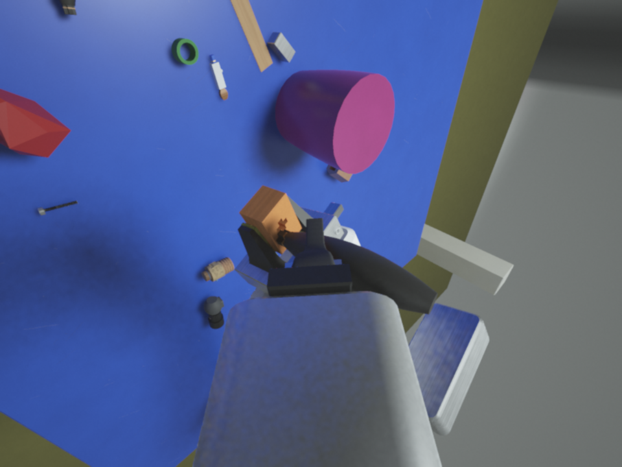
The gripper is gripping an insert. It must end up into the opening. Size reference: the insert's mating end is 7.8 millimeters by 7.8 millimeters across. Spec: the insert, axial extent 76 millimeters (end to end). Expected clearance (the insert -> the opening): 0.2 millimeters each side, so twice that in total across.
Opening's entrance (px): (282, 225)
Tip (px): (280, 236)
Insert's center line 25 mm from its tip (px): (321, 254)
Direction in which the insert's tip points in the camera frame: [-0.80, -0.33, 0.50]
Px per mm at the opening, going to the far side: 1.2
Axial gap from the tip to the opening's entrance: 1.1 mm
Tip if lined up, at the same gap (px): (283, 226)
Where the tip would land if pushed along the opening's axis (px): (279, 235)
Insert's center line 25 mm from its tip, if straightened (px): (321, 254)
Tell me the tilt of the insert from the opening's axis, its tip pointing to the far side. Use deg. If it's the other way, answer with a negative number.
0
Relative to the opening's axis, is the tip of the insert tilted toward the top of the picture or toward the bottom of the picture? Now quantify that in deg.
0°
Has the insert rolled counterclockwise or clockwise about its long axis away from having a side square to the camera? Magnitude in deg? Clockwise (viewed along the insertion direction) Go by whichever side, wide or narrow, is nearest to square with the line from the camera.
24° clockwise
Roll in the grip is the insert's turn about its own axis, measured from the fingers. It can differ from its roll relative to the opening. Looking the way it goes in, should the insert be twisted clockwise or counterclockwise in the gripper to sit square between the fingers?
It should be twisted clockwise in the gripper.
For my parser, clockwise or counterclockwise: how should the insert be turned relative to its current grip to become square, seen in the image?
clockwise
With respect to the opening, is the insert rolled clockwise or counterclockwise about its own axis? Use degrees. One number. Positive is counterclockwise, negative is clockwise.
-2
